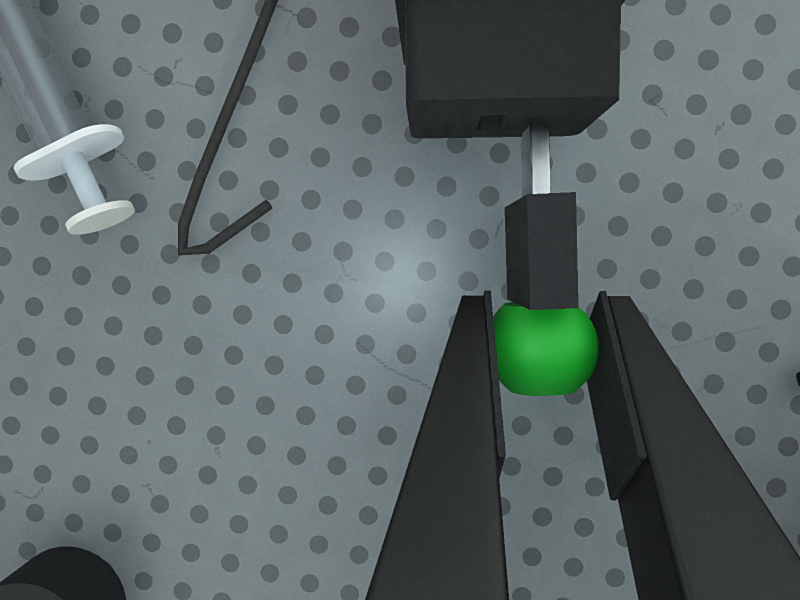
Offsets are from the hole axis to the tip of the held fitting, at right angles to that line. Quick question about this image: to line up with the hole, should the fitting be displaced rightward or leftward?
It should be displaced leftward.
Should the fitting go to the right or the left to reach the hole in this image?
The left
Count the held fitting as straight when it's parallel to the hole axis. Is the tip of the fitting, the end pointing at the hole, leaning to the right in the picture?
No
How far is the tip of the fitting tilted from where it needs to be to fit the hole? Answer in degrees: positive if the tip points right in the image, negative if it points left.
-2.0°
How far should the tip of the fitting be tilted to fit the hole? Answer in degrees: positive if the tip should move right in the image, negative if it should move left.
+2.0°
